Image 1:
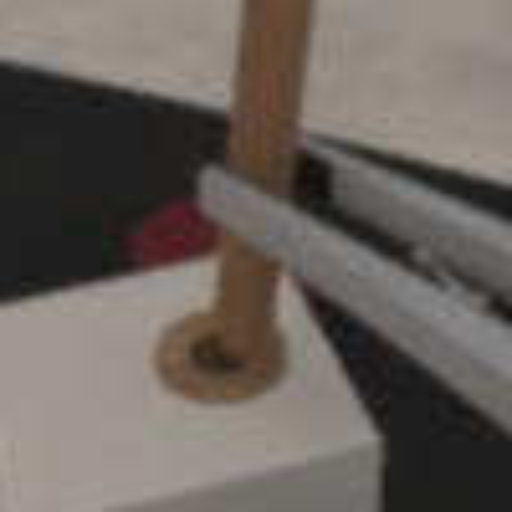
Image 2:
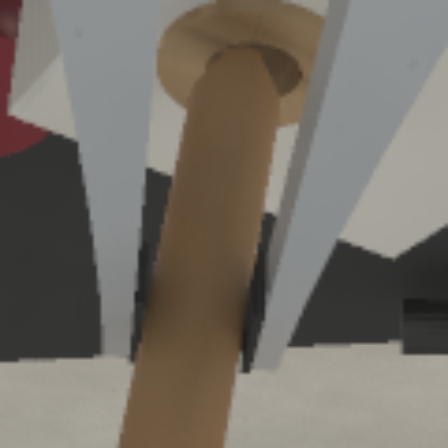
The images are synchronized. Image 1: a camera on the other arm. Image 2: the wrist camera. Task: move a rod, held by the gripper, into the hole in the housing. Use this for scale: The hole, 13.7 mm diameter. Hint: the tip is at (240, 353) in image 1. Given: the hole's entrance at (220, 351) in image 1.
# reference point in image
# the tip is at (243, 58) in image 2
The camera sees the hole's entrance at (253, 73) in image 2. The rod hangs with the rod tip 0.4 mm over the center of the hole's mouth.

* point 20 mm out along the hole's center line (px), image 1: (216, 273)
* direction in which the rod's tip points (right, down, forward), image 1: [-0.11, 0.72, 0.68]
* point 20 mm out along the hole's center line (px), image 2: (246, 195)
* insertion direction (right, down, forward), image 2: [0.05, -0.91, 0.42]
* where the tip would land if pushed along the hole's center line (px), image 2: (243, 55)
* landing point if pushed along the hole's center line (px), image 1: (240, 355)
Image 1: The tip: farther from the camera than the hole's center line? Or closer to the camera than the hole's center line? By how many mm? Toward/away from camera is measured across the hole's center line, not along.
closer, 1.7 mm
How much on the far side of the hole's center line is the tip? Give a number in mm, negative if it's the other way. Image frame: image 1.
-1.7
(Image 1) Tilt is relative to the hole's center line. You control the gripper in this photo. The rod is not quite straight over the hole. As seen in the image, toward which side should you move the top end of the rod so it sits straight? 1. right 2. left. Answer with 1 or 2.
2
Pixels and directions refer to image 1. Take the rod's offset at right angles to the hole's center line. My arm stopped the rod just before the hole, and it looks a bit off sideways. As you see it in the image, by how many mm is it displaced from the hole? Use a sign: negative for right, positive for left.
-3.9 mm
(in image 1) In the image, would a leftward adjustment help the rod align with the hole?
Yes
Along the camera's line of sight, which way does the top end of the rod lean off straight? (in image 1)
Away from the camera
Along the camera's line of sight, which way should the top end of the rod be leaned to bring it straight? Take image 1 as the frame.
Toward the camera
